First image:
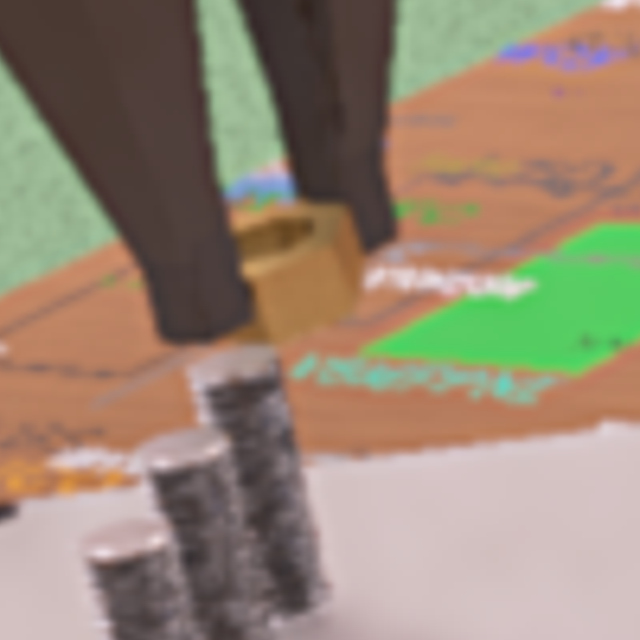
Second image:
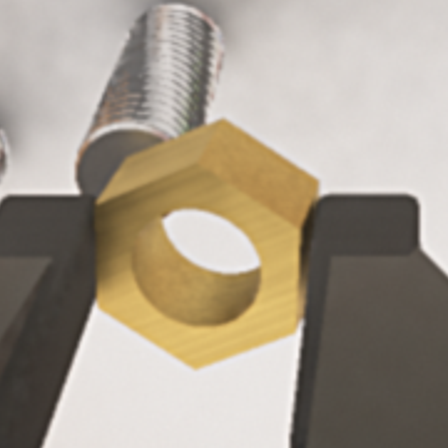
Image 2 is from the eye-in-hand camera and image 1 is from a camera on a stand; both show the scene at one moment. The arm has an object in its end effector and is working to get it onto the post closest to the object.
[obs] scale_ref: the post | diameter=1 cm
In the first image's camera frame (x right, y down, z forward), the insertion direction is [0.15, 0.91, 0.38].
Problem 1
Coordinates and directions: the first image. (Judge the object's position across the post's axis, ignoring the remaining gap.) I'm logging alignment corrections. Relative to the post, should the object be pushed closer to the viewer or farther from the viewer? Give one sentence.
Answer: It should be pushed closer to the viewer.
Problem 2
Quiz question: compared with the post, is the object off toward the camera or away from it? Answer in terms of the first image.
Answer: Away from it
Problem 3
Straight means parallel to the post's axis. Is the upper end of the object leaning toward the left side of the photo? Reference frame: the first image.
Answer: Yes
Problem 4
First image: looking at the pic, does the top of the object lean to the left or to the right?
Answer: left
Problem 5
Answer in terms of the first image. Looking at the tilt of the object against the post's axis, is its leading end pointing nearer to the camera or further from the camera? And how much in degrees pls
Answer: 6° further
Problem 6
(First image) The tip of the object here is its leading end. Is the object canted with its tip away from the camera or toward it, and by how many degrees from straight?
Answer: Tip away from the camera, 6°
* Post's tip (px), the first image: (233, 361)
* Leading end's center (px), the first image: (290, 310)
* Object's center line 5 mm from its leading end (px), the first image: (276, 268)
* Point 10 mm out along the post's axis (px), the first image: (213, 272)
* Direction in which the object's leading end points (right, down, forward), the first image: [0.22, 0.84, 0.49]
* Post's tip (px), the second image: (131, 176)
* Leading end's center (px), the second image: (223, 217)
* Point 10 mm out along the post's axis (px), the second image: (110, 235)
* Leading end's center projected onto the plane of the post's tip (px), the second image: (226, 200)
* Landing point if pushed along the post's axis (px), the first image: (296, 336)
